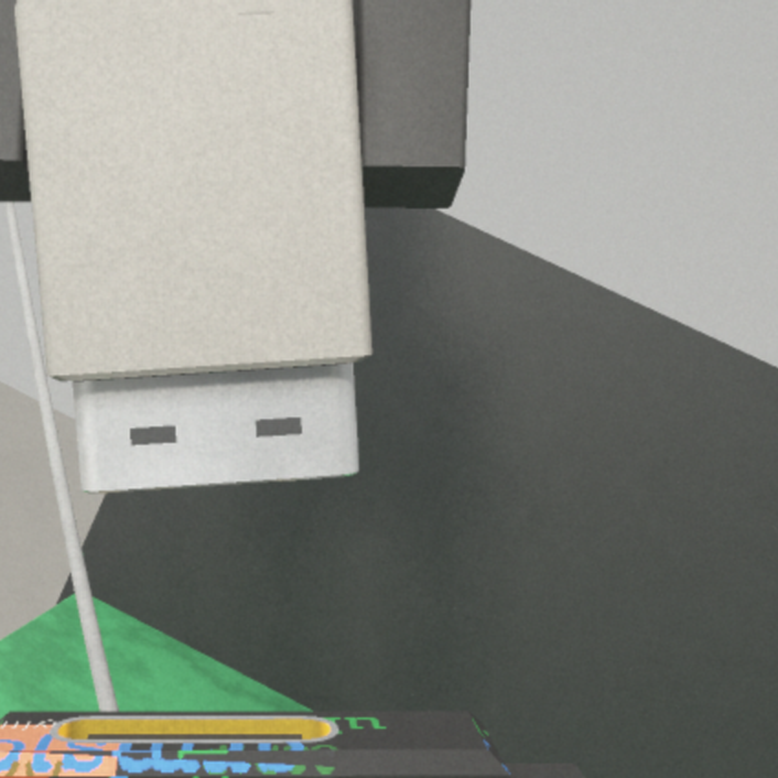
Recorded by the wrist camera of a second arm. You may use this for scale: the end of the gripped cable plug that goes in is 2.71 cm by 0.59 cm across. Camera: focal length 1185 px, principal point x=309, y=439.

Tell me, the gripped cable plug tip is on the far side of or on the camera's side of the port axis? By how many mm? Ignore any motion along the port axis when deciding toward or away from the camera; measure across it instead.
Camera's side, 2.0 mm
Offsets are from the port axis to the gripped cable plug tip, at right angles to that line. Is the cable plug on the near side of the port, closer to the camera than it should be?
Yes
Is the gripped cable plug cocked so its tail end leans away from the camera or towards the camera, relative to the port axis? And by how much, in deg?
Towards, 1 degree
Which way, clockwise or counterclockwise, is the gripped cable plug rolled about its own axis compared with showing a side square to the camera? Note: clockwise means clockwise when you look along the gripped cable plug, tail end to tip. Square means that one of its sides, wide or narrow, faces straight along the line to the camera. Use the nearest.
Clockwise
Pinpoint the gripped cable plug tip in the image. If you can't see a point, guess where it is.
x=221, y=481
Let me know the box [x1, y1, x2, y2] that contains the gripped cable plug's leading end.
[78, 467, 360, 495]
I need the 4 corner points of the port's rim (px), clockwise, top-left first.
x=64, y=719, x=328, y=718, x=331, y=739, x=53, y=740
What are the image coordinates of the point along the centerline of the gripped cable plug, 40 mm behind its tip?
x=190, y=60
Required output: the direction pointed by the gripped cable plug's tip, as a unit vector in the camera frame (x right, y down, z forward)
[0.06, 0.99, 0.12]
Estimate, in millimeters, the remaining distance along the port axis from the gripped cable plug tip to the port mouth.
25.6 mm
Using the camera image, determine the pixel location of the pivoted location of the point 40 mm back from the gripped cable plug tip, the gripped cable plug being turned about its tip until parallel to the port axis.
x=222, y=61
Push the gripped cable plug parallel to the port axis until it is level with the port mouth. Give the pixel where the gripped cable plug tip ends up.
x=220, y=735
